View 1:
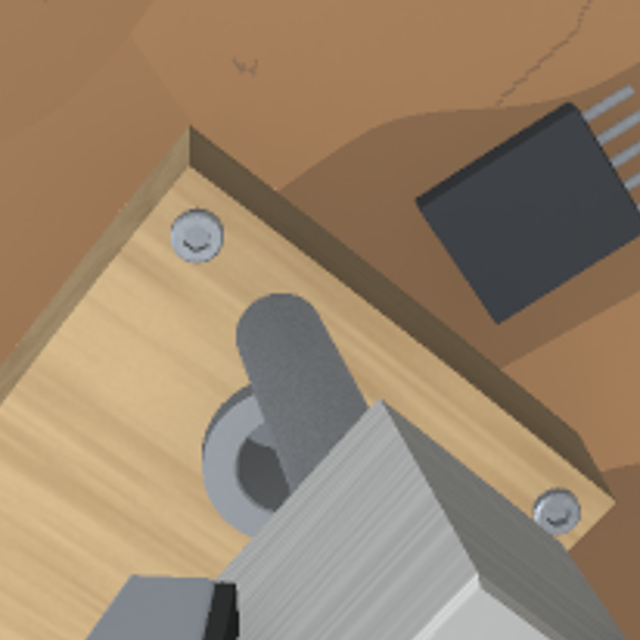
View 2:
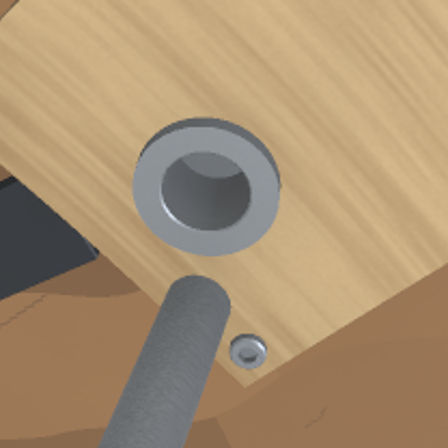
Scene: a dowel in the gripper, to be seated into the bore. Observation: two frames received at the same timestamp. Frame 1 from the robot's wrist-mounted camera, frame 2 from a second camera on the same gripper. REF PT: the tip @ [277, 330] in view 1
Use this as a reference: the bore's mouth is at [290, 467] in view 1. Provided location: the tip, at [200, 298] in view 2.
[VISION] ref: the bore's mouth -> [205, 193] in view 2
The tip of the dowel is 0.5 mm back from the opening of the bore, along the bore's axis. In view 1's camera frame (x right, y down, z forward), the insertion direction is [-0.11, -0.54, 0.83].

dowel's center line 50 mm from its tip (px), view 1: [378, 551]
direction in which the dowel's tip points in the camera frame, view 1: [-0.21, -0.53, 0.82]
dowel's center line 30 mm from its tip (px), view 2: [150, 423]
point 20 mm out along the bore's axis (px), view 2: [191, 266]
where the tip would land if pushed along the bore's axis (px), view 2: [200, 296]
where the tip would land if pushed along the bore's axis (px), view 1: [276, 328]
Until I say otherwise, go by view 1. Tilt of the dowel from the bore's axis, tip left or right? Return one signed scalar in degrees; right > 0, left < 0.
-6
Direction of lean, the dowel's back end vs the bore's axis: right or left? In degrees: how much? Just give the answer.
right, 6°
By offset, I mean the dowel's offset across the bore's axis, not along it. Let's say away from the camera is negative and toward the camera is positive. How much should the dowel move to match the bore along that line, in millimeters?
-17.1 mm
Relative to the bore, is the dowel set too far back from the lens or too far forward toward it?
Too far forward toward the lens, 17.1 mm.
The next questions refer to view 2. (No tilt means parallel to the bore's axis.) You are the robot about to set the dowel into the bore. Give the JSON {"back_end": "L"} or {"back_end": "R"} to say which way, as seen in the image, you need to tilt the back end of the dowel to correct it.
{"back_end": "R"}
